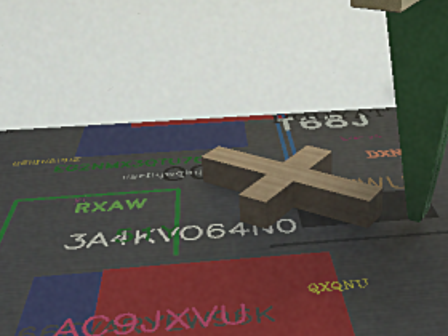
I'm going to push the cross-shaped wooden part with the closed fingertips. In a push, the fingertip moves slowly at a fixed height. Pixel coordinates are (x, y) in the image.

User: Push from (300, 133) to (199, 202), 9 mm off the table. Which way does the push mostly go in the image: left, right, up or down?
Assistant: left

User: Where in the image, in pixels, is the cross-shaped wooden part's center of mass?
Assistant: (288, 184)

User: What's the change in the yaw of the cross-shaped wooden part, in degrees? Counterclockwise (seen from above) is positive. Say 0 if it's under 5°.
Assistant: 52
